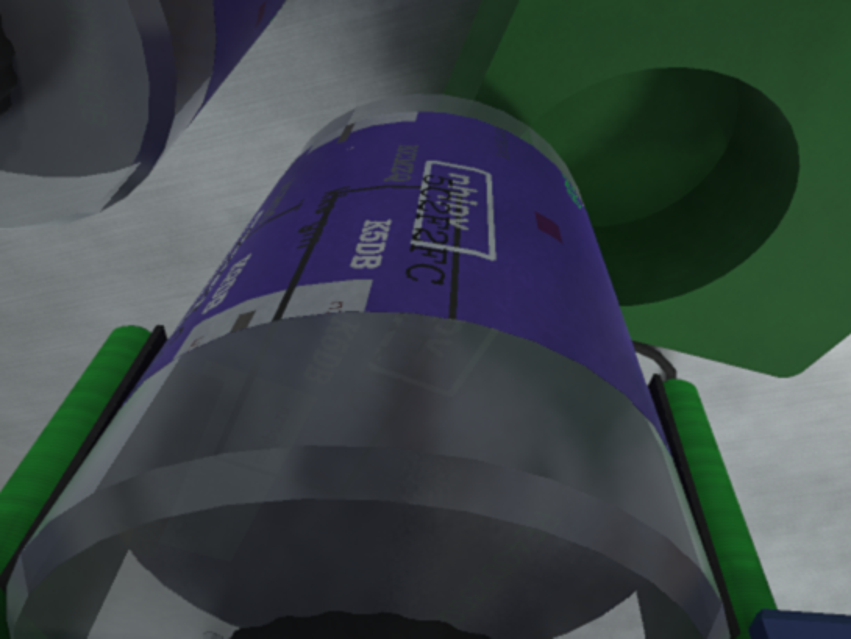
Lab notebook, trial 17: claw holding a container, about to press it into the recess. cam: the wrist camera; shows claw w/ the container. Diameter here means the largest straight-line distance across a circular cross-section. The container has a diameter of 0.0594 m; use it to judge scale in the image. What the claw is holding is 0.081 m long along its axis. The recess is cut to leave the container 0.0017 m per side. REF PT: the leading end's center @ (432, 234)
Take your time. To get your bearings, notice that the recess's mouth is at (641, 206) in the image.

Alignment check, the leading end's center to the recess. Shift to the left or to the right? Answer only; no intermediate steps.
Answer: Right
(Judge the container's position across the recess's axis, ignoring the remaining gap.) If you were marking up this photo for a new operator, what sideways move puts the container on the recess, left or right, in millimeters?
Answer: Right, 42 mm
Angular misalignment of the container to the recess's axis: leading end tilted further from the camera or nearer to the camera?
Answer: Further
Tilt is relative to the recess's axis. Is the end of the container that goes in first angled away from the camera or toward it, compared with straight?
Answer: away
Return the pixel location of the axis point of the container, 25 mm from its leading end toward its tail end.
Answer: (420, 324)
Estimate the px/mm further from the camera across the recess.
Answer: 3.6
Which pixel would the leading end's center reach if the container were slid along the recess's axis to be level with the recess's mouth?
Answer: (433, 211)
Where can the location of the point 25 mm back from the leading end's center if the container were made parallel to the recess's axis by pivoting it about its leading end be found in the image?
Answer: (425, 340)
